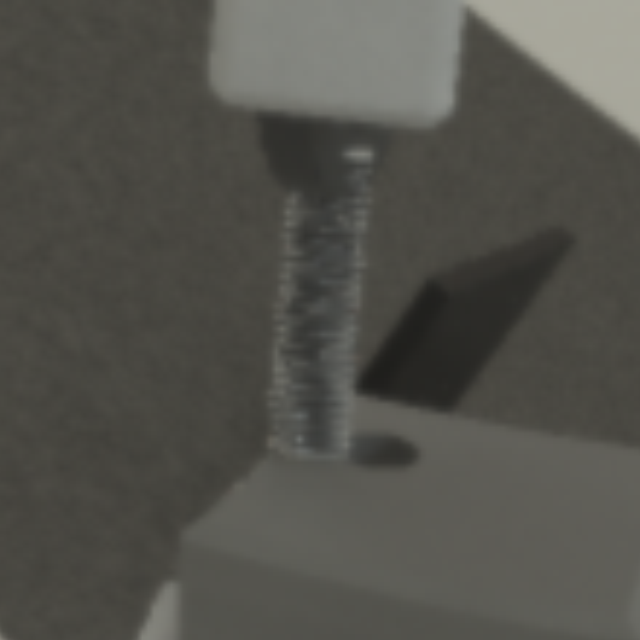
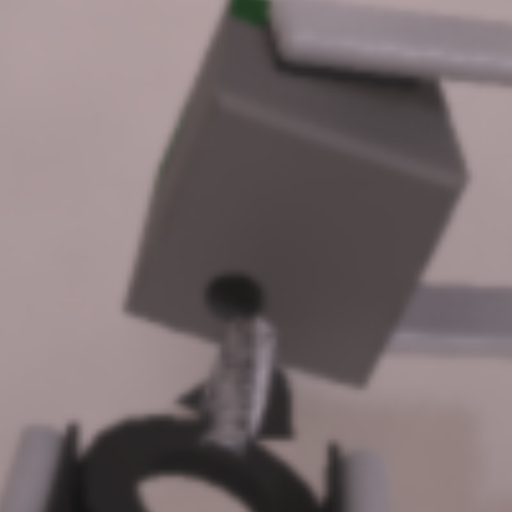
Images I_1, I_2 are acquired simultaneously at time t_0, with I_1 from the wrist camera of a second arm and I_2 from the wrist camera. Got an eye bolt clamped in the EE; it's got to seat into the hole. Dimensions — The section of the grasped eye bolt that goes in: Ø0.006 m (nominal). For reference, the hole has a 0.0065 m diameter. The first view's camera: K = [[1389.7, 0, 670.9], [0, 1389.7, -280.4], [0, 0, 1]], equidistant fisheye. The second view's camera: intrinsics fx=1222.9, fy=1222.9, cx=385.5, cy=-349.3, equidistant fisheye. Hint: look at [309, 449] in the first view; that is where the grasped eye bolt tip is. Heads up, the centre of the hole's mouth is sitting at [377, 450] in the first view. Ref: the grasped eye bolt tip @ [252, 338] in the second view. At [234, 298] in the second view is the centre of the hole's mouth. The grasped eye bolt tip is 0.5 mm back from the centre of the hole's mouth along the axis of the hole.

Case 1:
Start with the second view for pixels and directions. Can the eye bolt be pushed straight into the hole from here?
No. Tilt the eye bolt's back end 7° right, pivoting on its tip. Move the eye bolt 0.22 cm left and 0.49 cm toward the camera. Then slide it straight in.
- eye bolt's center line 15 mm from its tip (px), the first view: [323, 251]
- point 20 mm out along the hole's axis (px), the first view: [398, 196]
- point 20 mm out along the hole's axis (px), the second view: [225, 404]
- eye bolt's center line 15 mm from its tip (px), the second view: [229, 416]
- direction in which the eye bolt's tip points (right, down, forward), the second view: [0.05, -0.01, 1.00]
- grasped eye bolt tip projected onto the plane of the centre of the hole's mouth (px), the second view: [252, 336]
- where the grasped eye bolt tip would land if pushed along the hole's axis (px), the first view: [309, 455]
